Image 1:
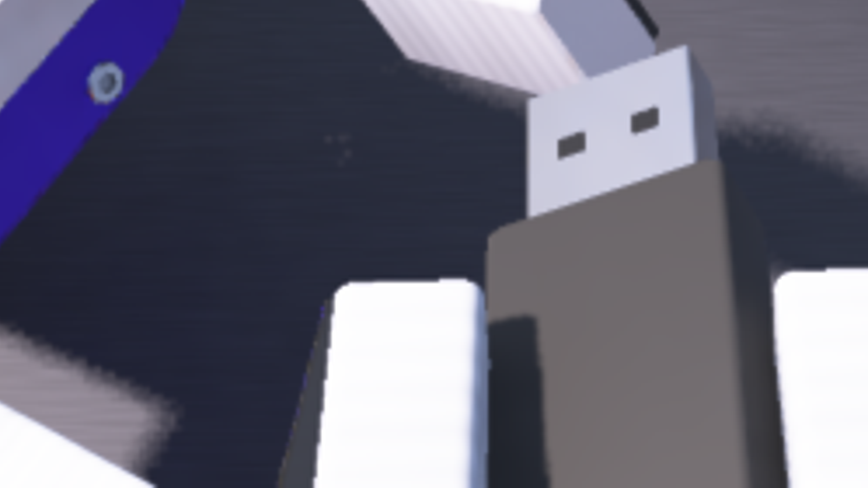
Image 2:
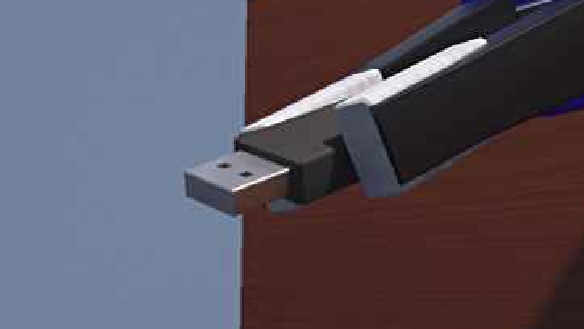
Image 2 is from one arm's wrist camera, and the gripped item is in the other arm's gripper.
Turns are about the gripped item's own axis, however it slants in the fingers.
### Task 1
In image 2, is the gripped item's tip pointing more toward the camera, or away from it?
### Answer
Toward
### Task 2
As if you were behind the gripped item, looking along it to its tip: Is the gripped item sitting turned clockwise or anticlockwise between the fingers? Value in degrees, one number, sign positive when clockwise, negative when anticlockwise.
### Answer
-23
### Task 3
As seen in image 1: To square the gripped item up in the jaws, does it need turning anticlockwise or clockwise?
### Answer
Clockwise
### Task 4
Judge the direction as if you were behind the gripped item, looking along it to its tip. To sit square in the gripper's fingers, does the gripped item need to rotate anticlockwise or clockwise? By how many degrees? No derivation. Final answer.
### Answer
Clockwise, 23 degrees
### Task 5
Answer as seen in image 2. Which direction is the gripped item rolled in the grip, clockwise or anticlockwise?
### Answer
Clockwise
